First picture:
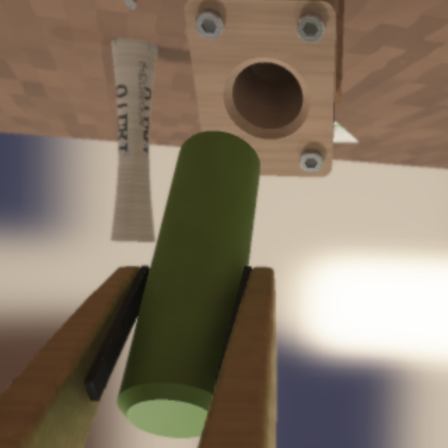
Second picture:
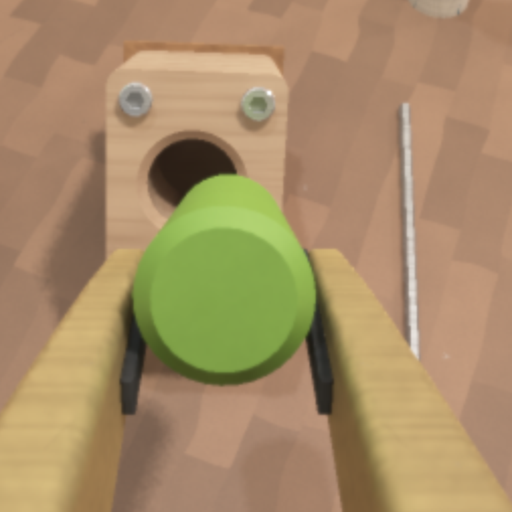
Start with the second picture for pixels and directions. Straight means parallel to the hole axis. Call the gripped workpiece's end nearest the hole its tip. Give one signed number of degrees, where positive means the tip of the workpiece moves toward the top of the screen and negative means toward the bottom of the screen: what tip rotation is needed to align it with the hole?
9
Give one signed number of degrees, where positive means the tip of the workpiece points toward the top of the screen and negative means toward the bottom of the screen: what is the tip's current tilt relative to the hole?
-9
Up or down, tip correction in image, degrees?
Up 9°
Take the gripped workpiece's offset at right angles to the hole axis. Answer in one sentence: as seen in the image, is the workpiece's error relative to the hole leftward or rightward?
Its error is rightward.
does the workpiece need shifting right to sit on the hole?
no
